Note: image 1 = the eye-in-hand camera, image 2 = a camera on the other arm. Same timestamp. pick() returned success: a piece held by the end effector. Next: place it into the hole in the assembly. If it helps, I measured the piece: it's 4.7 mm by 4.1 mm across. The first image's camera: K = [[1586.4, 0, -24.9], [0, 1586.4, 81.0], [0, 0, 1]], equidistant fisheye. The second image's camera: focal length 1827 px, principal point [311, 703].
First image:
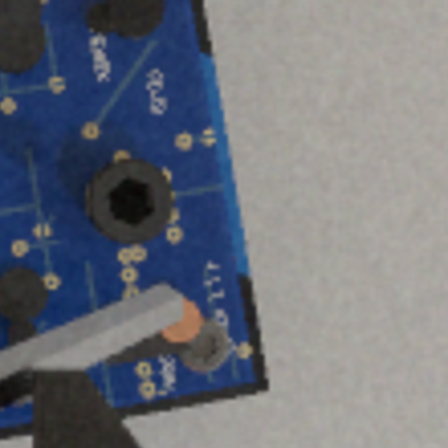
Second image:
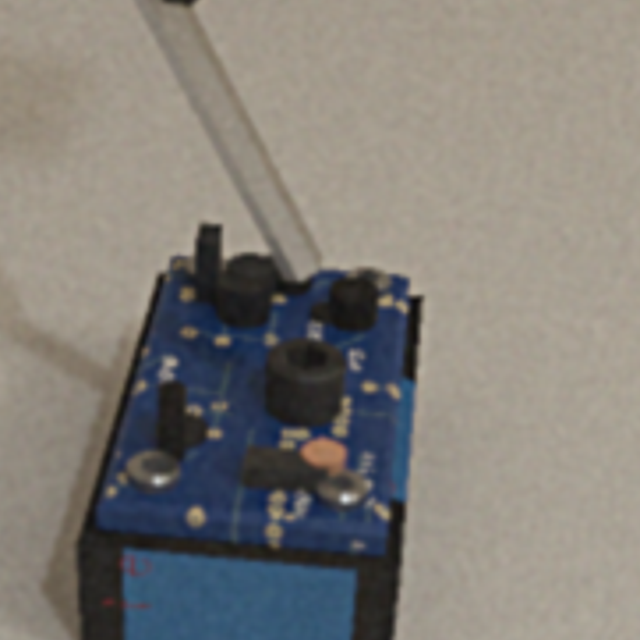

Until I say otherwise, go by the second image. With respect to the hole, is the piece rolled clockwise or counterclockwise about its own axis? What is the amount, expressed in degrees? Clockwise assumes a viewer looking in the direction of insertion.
clockwise, 9 deg

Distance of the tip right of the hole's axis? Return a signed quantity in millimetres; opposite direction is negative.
-0.6

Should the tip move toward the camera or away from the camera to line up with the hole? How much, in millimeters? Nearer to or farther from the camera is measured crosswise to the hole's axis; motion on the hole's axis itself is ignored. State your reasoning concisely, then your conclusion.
Tip at [305, 271], hole at [306, 357]
Gap along the axis ≈ 16.6 mm
Pushed straight in, it lands at [298, 404]
Its miss has a component of 47.7 px toward the camera
Scale that way ≈ 4.71 px/mm
Offset = 47.7 / 4.71 = 10.1 mm
Answer: away, 10.1 mm

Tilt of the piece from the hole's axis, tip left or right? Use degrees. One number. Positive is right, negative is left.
29

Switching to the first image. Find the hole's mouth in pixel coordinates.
[131, 201]

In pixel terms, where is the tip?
[164, 305]

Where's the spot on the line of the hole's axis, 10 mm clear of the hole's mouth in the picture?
[140, 203]

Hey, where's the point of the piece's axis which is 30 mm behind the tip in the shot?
[26, 369]

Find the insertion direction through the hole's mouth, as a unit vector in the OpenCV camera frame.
[0.00, 0.06, 1.00]

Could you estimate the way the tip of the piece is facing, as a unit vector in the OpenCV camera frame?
[0.48, -0.05, 0.88]

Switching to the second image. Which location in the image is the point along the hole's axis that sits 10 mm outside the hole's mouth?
[310, 279]

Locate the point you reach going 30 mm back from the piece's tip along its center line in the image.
[169, 15]

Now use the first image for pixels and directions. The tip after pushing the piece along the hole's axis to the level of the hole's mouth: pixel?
[147, 293]

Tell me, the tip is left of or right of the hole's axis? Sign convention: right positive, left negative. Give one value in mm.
1.7

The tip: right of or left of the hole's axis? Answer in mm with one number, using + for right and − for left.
1.7

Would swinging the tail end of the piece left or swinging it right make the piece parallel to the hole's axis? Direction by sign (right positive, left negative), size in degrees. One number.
28

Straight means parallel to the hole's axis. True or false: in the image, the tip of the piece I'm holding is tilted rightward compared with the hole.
True
